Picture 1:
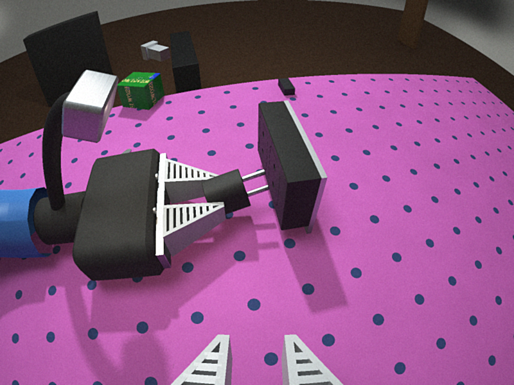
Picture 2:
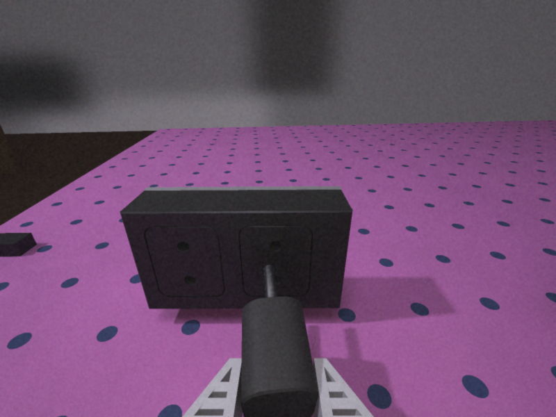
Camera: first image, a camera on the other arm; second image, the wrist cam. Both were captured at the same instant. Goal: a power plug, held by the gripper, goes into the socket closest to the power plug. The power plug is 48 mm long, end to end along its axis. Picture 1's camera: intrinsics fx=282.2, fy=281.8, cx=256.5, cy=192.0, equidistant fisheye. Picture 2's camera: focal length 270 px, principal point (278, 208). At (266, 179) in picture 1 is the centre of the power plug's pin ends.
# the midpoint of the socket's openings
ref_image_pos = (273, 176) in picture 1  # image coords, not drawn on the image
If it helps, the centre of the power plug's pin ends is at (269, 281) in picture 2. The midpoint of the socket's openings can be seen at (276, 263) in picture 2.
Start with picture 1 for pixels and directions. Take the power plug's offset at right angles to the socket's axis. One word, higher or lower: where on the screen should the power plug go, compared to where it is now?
higher
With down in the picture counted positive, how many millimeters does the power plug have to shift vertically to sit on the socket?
-2.0 mm
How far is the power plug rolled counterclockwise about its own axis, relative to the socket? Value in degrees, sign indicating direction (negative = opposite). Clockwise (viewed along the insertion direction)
0
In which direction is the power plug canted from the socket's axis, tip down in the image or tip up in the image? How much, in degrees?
Up, 12°
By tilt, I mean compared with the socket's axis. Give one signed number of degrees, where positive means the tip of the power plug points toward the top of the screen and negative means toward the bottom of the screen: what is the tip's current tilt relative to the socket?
12
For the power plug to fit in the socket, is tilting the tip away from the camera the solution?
Yes
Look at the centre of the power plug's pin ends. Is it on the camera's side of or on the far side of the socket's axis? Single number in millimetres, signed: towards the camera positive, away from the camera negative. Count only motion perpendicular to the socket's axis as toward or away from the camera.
-6.8
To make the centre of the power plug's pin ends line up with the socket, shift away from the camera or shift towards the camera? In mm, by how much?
Towards, 6.8 mm
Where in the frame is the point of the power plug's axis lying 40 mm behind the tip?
(218, 196)
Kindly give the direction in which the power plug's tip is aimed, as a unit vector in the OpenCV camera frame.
[0.94, -0.33, 0.04]
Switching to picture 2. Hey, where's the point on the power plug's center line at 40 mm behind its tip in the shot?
(277, 381)
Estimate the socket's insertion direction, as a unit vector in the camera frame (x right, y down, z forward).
[0.00, -0.45, 0.89]
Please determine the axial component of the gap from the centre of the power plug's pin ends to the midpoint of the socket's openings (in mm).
4.5 mm
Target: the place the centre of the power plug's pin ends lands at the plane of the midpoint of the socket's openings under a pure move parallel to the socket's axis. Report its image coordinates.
(269, 274)
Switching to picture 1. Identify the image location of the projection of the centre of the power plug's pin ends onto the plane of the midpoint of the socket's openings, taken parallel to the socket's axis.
(272, 178)
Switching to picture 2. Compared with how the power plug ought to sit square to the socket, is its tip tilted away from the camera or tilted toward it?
Toward it
